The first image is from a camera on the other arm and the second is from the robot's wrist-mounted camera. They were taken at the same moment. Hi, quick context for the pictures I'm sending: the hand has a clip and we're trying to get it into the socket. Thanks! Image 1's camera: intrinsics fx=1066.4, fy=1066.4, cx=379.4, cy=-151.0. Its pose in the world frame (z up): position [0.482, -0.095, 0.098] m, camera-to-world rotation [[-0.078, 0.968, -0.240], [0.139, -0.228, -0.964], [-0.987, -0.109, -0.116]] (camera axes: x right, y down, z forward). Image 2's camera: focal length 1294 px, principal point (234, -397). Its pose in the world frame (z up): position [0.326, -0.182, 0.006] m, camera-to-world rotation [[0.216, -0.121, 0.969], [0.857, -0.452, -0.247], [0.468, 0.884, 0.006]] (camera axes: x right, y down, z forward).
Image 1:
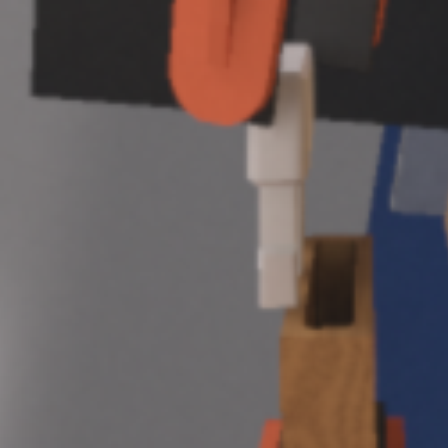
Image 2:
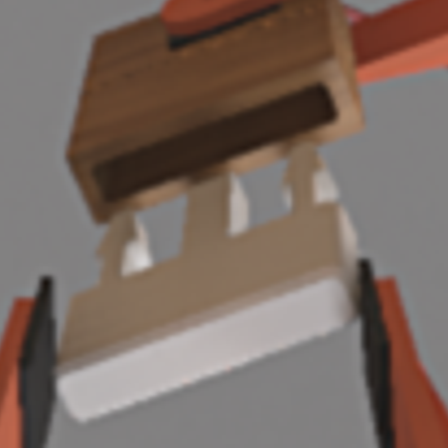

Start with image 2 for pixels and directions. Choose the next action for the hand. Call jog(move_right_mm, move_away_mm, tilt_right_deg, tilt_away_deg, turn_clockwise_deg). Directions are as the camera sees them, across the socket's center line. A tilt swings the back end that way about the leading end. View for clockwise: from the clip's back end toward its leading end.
jog(-0.8, -8.0, 2, -1, 2)
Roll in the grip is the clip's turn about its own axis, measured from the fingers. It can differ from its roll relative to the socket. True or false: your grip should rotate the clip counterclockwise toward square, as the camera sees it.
False
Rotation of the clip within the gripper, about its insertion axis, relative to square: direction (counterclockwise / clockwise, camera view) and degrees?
counterclockwise, 20.9°
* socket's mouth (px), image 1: (332, 279)
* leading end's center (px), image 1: (284, 270)
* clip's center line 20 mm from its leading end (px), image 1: (283, 141)
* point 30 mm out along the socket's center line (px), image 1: (330, 83)
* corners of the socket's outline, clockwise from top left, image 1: (315, 240), (356, 239), (353, 328), (301, 329)
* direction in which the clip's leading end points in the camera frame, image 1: [0.01, 1.00, -0.08]
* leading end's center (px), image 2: (218, 193)
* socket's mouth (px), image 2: (214, 143)
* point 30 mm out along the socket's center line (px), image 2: (209, 271)
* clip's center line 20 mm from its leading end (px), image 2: (210, 280)
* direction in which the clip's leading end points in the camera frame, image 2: [0.04, -0.15, 0.99]
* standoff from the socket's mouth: 0.6 mm
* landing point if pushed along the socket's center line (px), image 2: (218, 191)
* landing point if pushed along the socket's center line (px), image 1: (284, 274)
